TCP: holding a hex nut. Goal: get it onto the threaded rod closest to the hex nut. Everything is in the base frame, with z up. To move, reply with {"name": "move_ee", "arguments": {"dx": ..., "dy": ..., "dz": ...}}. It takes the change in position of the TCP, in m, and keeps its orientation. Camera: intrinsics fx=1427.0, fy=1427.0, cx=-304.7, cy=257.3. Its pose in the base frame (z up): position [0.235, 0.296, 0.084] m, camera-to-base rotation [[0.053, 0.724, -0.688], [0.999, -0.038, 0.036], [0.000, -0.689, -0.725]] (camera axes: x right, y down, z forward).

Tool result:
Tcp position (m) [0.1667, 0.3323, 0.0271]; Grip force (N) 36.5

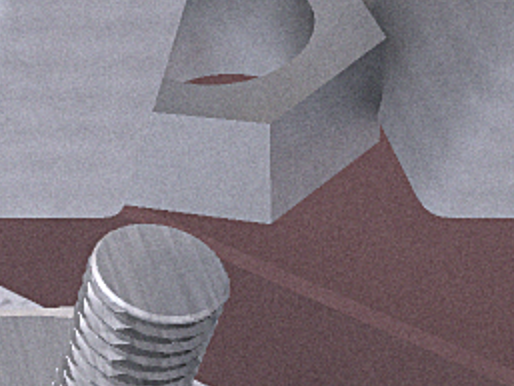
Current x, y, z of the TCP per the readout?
[0.1667, 0.3323, 0.0271]

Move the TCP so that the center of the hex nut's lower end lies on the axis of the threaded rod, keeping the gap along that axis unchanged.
{"name": "move_ee", "arguments": {"dx": -0.0001, "dy": -0.0009, "dz": 0.0000}}
